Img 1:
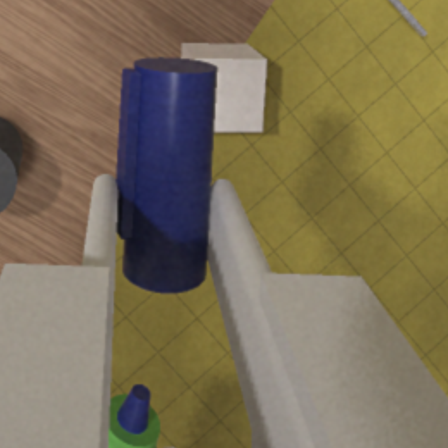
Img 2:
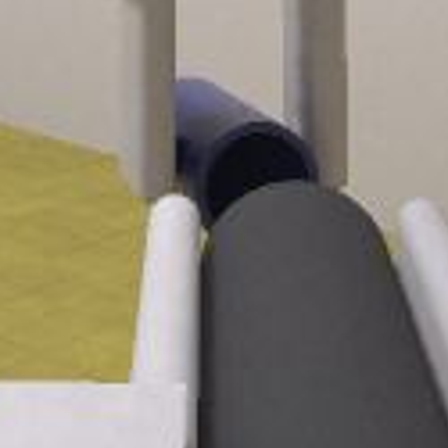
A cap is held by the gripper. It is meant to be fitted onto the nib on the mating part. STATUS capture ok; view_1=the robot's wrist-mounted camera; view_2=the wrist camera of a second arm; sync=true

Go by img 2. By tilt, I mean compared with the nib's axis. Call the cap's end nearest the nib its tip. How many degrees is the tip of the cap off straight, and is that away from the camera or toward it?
5°, toward the camera

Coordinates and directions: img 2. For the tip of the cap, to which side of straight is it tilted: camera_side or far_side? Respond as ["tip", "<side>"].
["tip", "camera_side"]

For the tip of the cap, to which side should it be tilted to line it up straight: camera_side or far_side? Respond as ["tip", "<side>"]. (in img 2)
["tip", "far_side"]

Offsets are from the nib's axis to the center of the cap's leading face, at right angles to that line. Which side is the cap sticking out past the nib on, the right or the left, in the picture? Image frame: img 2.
left

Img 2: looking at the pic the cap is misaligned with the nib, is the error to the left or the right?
to the left

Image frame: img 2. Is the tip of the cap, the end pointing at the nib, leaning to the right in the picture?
Yes

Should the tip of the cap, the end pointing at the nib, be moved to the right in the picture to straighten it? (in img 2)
No

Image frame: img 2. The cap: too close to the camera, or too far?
Too far

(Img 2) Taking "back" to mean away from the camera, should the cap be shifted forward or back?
forward

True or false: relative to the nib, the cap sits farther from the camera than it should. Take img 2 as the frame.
True
